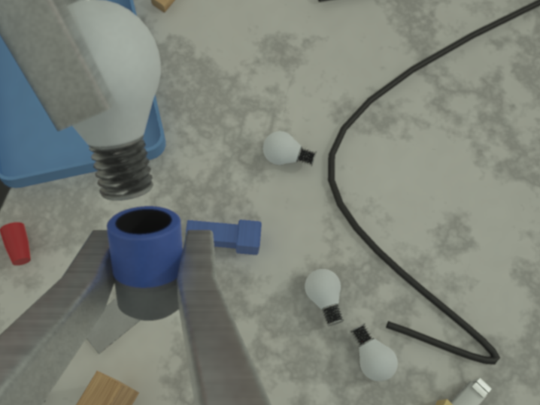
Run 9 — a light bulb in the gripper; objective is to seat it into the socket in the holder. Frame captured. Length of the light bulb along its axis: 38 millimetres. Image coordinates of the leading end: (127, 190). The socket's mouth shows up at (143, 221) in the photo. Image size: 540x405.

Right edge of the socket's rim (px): (172, 218)
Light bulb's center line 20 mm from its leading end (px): (106, 98)
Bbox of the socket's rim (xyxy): [115, 208, 172, 234]
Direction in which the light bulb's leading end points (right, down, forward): [0.12, 0.87, 0.48]
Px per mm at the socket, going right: 4.3
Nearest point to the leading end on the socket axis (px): (139, 180)
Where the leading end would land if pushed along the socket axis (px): (132, 231)

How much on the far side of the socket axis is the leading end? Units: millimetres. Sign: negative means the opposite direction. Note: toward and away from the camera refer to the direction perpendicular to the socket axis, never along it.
-5

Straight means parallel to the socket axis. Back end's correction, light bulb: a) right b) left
a

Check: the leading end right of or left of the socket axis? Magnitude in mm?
3 mm left

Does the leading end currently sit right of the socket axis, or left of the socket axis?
Left

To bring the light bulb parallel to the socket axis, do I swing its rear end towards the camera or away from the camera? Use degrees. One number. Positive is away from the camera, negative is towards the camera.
-3
